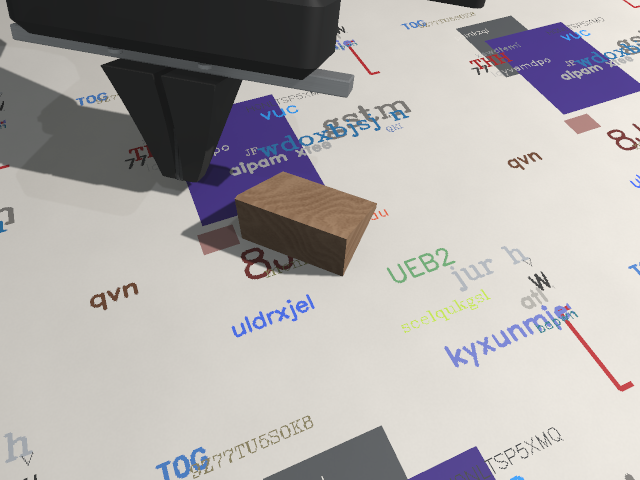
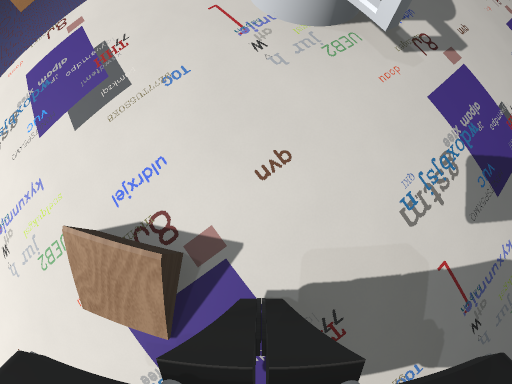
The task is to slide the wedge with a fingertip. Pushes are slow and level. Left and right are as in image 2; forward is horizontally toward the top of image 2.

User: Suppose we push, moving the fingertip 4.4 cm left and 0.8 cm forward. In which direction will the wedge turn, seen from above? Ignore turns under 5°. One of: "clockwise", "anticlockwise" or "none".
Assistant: none

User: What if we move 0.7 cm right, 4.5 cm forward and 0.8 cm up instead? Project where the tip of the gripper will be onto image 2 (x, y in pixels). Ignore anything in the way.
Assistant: (281, 185)

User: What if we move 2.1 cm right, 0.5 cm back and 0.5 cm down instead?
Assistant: (313, 314)
